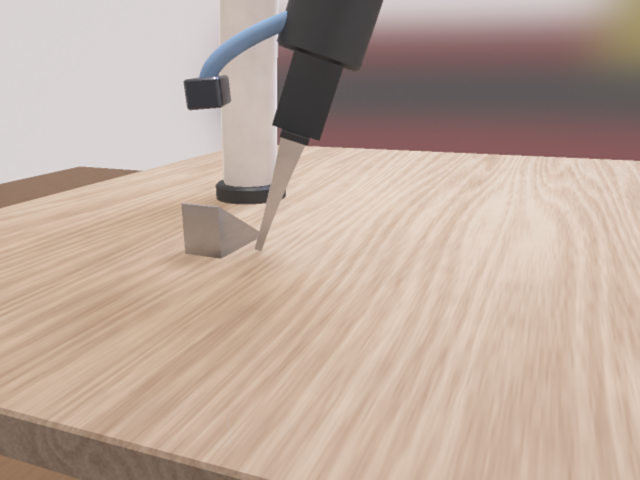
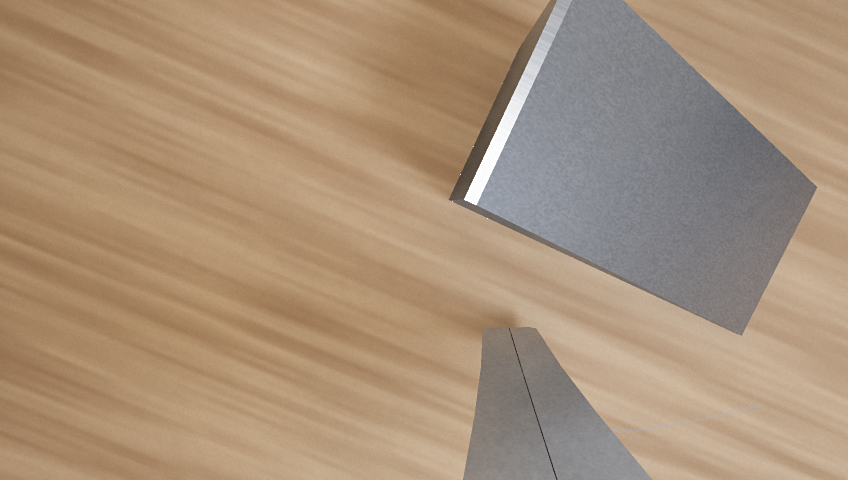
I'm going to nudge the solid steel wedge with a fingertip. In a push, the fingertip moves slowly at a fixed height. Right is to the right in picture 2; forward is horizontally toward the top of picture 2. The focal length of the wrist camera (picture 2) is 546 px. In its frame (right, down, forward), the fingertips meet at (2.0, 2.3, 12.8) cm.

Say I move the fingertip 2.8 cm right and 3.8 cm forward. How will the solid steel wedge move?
It slides, and turns counterclockwise by about 35° (seen from above).
